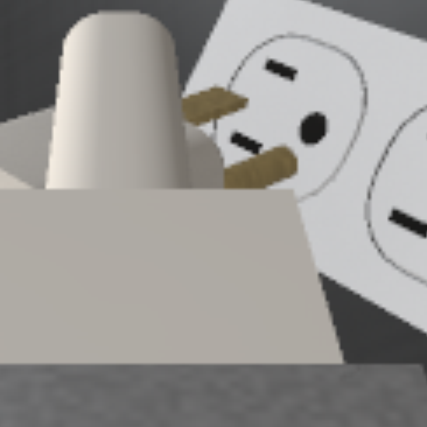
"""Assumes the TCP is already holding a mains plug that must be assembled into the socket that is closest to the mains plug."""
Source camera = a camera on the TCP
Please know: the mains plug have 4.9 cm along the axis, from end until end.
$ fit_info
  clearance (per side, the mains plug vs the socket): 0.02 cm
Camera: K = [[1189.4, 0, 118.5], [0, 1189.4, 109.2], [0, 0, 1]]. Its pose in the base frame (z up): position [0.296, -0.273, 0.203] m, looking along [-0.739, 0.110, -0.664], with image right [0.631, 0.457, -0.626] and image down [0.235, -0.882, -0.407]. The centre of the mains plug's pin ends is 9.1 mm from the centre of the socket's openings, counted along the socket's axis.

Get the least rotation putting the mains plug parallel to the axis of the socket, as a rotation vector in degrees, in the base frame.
[-33, -2, -1]
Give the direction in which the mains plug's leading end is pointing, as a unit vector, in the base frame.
[-0.02, 0.64, -0.77]
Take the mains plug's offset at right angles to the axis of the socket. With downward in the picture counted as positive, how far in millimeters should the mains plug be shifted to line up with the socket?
-5.9 mm
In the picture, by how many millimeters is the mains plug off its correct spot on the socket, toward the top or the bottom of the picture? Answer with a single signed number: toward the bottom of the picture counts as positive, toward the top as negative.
+5.9 mm
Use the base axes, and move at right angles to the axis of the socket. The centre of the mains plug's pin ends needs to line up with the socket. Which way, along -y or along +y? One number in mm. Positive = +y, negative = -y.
6.4
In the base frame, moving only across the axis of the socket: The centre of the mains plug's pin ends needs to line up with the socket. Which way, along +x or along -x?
-x
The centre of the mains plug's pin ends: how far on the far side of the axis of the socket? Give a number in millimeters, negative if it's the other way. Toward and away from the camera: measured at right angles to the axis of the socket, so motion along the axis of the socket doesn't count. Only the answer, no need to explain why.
-5.5
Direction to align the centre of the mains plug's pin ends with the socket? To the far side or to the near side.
far side
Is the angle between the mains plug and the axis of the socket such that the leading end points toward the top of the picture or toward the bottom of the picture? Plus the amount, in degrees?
up, 33 deg
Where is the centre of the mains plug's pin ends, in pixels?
(257, 146)
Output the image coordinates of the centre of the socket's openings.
(285, 116)
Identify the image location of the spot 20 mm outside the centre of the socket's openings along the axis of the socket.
(203, 74)
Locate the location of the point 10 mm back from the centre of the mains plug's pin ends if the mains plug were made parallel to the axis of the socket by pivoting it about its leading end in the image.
(214, 126)
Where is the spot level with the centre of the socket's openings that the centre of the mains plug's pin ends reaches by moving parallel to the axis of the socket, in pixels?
(294, 163)
